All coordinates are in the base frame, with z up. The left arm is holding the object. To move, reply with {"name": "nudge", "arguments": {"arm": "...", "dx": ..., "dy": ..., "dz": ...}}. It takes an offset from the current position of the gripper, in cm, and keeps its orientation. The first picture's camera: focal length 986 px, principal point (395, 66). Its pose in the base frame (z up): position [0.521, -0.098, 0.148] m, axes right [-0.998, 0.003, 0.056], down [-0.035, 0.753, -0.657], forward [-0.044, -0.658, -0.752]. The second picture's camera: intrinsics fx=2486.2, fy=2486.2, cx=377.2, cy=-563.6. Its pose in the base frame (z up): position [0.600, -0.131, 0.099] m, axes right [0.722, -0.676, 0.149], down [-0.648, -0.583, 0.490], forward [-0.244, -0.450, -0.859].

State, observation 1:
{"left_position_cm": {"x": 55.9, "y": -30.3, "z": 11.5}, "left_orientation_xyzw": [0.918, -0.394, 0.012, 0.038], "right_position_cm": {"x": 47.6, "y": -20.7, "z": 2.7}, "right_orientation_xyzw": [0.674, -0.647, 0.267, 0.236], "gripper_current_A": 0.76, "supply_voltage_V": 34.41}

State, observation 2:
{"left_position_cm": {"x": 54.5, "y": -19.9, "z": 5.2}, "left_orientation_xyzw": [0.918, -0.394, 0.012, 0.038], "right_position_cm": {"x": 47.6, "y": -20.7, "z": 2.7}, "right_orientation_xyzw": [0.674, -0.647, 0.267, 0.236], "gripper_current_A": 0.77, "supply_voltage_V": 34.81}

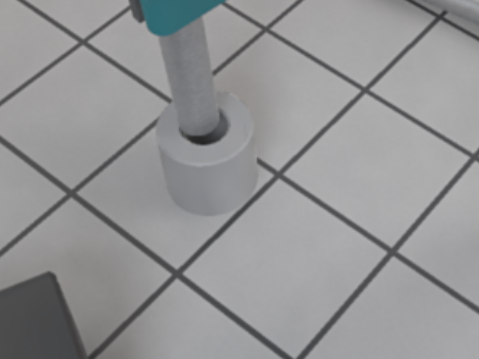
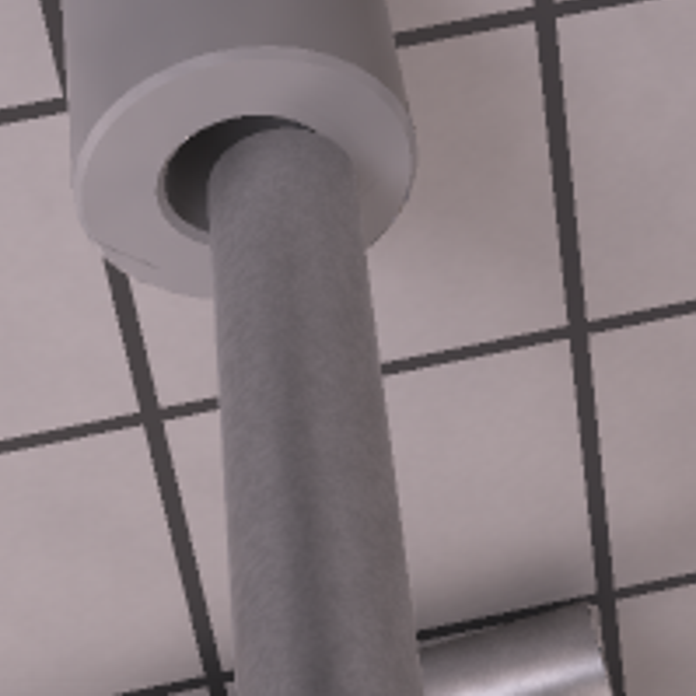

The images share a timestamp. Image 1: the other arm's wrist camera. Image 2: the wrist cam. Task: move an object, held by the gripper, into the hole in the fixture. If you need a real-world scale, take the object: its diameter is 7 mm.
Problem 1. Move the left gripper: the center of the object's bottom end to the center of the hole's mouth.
{"name": "nudge", "arguments": {"arm": "left", "dx": -0.1, "dy": 0.1, "dz": 0.0}}
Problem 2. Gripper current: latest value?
0.77 A
